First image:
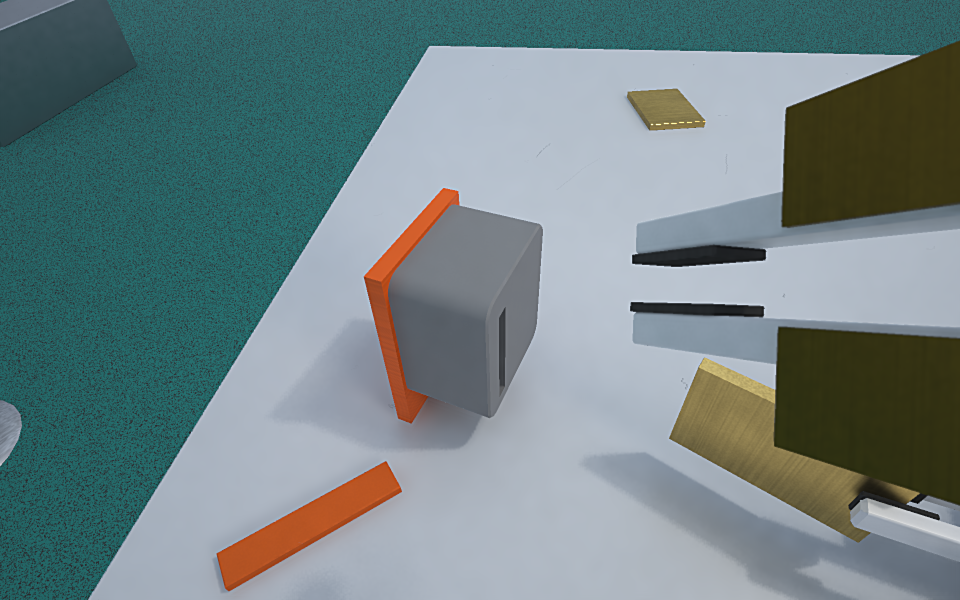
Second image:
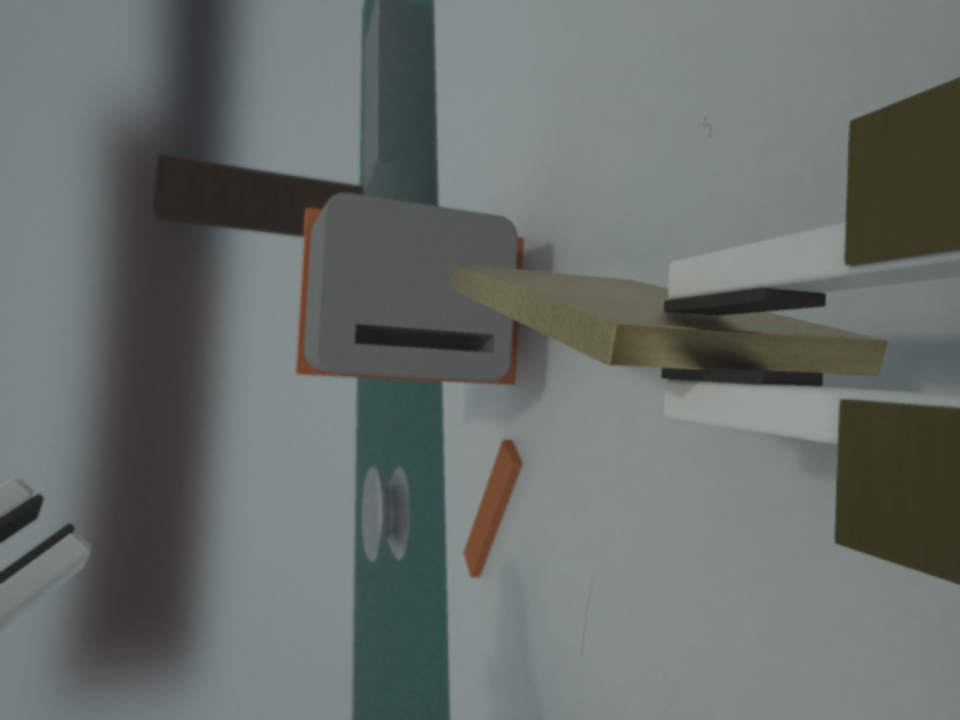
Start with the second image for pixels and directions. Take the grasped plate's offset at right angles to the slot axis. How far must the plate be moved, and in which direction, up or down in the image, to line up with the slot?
11.6 mm down
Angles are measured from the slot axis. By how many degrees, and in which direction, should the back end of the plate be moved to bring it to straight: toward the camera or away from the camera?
2.7°, away from the camera
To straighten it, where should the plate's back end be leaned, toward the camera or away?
It should be leaned away from the camera.
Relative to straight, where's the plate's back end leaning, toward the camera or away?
It's leaning toward the camera.
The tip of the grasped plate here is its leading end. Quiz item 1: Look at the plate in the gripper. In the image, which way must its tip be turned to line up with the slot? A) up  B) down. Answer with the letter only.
B
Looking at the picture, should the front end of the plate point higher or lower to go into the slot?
lower
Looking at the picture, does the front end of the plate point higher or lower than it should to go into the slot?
higher
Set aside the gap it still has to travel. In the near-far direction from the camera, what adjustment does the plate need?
Move it nearer the camera.
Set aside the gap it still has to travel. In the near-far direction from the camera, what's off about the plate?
It's too far from the camera.
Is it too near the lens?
No
